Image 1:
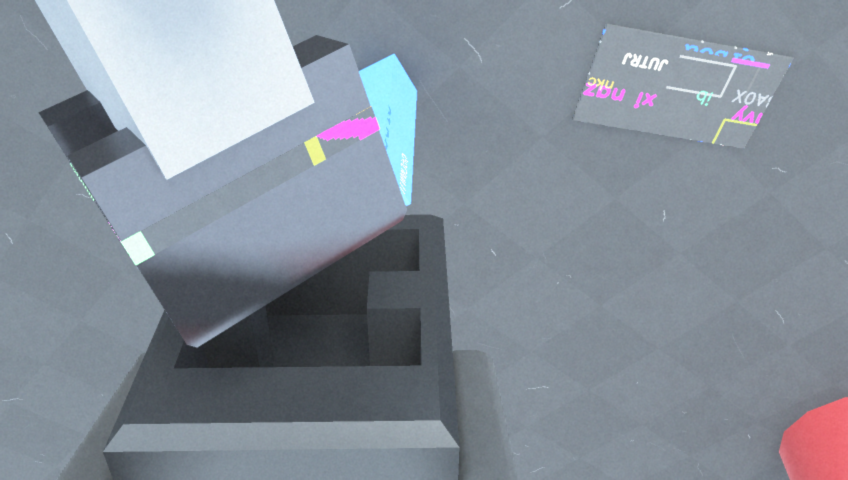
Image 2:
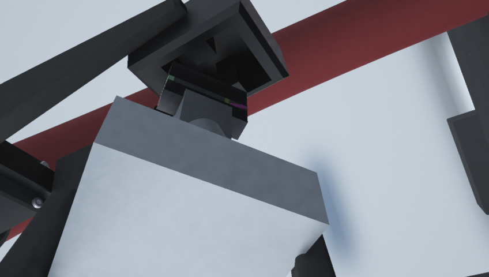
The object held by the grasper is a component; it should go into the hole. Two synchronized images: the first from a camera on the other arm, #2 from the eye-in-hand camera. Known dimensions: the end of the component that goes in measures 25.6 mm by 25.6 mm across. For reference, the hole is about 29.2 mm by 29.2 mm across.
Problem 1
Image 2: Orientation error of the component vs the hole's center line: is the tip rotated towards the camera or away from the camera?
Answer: away

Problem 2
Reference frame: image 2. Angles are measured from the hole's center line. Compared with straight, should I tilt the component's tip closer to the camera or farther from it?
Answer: Closer to the camera.

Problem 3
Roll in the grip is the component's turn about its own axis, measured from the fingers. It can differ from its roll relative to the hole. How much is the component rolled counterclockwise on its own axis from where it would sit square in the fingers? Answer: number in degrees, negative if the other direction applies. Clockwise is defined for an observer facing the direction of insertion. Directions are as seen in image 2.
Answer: -26

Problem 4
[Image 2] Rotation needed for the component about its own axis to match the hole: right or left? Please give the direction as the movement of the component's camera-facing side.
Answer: right

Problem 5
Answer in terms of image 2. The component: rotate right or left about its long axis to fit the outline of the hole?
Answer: right

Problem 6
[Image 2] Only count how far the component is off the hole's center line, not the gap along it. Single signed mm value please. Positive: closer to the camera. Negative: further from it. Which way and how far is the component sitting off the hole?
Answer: -0.8
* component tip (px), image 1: (260, 239)
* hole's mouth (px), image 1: (311, 290)
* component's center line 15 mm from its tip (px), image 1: (202, 123)
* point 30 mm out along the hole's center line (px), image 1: (288, 77)
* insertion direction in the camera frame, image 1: [0.00, 0.82, 0.57]
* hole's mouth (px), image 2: (218, 73)
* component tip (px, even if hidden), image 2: (196, 106)
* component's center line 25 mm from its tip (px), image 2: (189, 150)
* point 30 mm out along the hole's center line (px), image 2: (228, 135)
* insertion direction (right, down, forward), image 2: [-0.15, -0.75, 0.65]
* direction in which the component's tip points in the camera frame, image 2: [-0.01, -0.57, 0.82]
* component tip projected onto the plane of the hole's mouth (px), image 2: (193, 78)
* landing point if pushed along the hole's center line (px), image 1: (275, 333)
